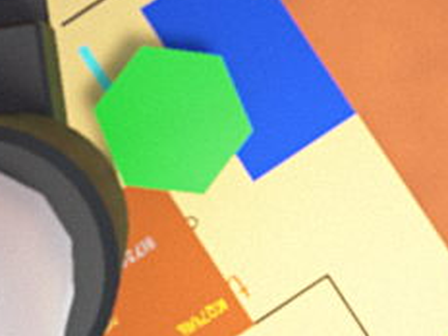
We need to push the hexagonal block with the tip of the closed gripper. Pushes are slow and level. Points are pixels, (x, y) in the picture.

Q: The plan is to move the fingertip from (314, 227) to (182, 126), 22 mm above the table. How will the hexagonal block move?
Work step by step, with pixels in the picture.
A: In the picture, it goes mostly left.
The center of mass is at (172, 119).
The push's line passes through the center of mass.
Pushing left, through the center of mass, slides it with almost no turn.
Answer: It slides along with almost no turn.
